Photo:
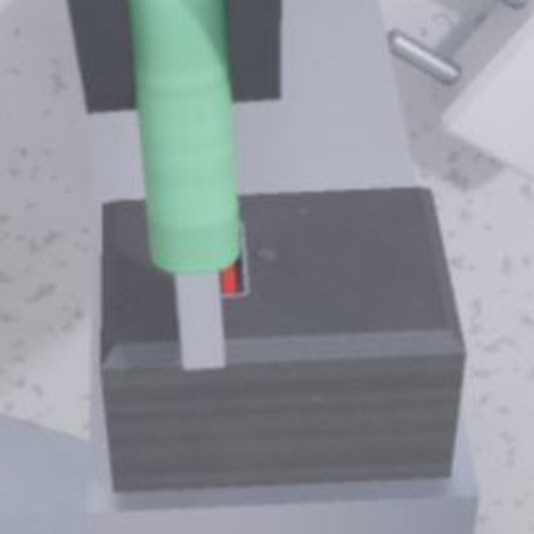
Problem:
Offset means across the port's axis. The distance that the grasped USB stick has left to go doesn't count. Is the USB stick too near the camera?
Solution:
Yes
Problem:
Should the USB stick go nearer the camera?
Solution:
No
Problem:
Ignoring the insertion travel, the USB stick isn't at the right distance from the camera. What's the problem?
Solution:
It's too close to the camera.
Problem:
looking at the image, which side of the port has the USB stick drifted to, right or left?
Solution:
left
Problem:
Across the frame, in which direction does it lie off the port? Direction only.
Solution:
left
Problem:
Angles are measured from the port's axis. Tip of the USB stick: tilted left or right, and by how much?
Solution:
Right by 2°
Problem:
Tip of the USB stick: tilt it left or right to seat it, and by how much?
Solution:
Left by 2°
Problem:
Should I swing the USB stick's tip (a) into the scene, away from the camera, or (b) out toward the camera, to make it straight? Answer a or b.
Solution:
a
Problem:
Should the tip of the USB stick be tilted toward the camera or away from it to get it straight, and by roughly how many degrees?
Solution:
Away from the camera, 12°
